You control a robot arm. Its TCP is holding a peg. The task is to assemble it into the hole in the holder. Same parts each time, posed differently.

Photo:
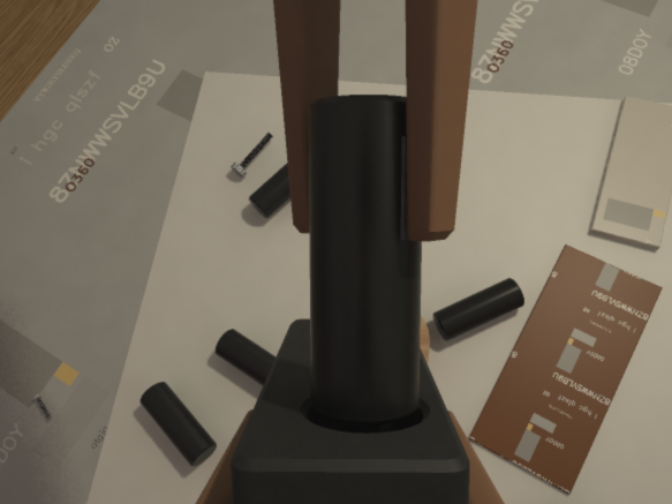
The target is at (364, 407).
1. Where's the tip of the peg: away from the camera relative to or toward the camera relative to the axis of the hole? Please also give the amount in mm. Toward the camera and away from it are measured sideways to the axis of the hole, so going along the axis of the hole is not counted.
0.0 mm
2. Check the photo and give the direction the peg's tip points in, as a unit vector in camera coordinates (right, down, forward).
[0.00, 0.99, 0.14]

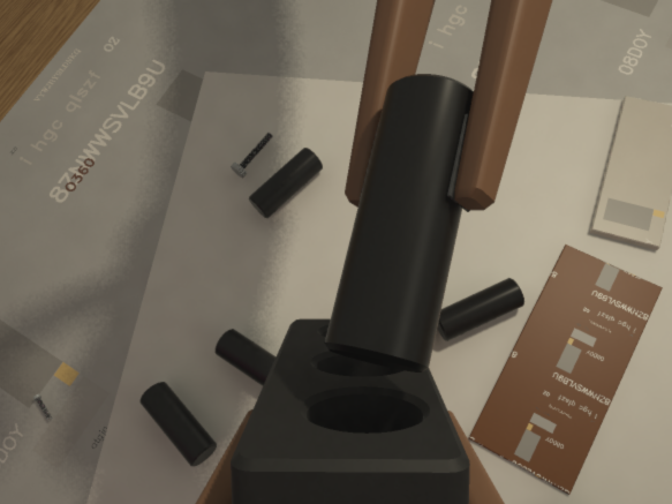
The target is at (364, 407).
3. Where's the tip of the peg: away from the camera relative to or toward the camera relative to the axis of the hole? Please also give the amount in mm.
Away, 2.5 mm
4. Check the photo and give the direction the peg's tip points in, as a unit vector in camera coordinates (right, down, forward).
[-0.24, 0.95, -0.18]

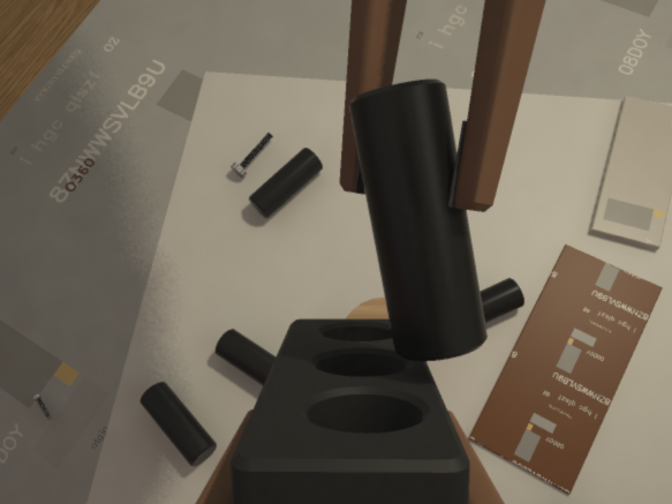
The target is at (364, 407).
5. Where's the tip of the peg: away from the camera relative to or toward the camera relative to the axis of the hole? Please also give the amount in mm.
Away, 21.2 mm
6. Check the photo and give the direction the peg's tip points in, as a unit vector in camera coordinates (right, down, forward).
[0.19, 0.97, 0.14]

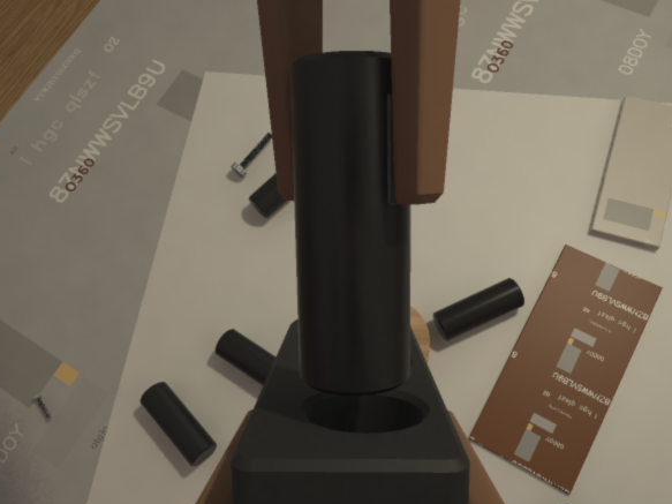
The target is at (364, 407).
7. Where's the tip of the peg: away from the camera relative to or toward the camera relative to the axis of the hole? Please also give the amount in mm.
Toward, 2.0 mm
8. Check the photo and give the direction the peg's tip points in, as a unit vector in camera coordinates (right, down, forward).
[0.02, 0.98, 0.18]

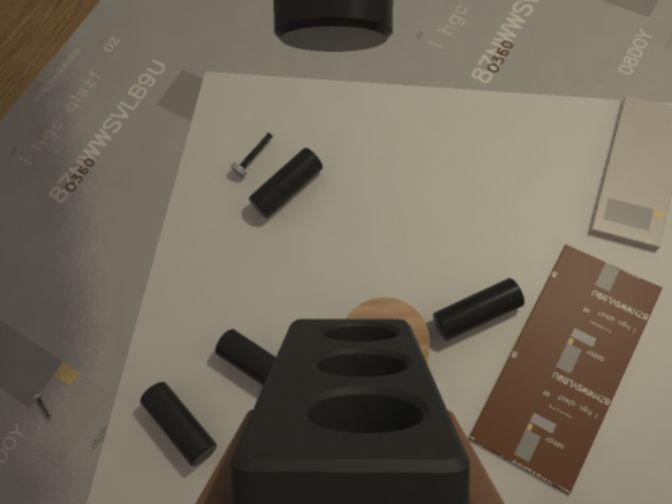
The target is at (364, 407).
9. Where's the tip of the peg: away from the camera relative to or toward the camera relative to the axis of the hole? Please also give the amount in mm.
Toward, 1.1 mm
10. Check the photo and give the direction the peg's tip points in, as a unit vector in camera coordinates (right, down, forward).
[0.00, 0.99, 0.14]
